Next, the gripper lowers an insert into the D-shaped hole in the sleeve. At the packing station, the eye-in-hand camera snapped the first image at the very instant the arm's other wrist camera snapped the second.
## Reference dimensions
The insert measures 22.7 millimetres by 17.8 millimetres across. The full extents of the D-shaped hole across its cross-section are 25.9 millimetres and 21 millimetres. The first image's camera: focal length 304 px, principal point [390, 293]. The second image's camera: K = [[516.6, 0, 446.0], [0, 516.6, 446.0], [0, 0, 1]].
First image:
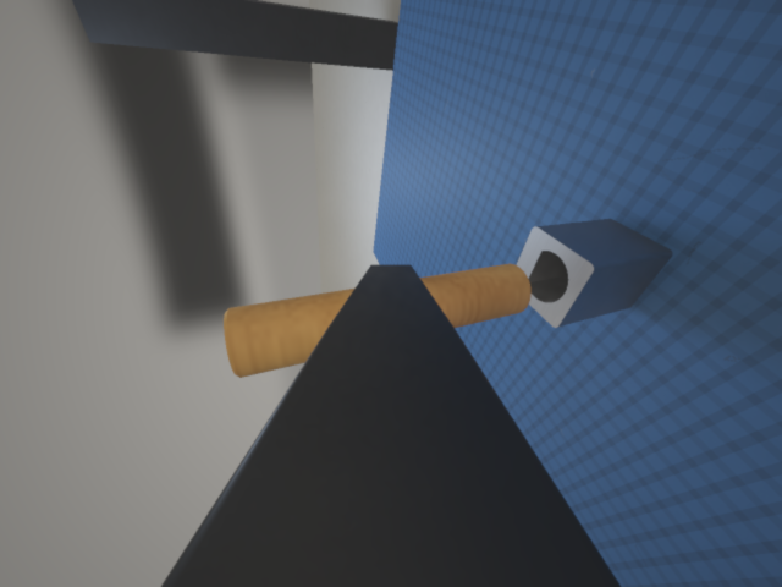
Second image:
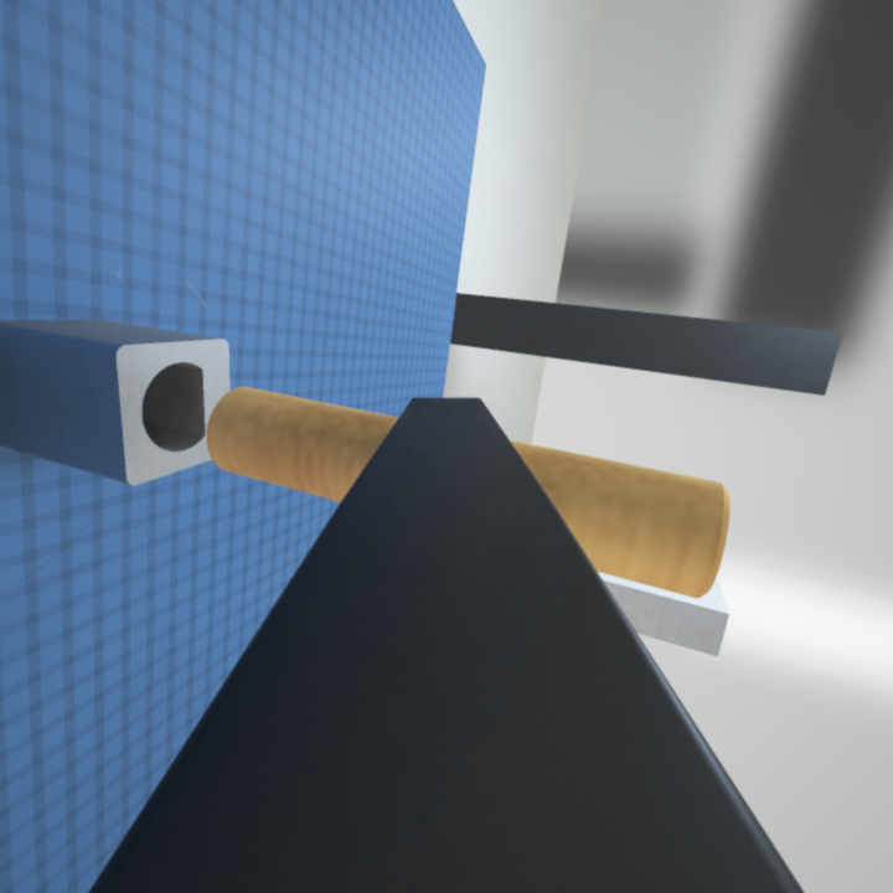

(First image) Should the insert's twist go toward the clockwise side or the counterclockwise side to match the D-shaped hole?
clockwise
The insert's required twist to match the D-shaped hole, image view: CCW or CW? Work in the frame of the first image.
CW
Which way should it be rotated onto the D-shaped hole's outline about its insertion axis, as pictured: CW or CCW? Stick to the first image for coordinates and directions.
CW
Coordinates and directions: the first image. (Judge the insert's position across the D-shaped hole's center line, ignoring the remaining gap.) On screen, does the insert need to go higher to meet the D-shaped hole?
Yes
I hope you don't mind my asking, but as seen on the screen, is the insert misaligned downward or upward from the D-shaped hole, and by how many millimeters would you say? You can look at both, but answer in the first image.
Downward, 3 mm
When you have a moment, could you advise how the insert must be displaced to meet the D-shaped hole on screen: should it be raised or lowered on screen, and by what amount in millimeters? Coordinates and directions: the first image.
Raised, 3 mm
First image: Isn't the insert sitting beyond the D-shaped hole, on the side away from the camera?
No
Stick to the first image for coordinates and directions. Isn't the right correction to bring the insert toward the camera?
No
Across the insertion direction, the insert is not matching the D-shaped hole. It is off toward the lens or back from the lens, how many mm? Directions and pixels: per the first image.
Toward the lens, 4 mm.
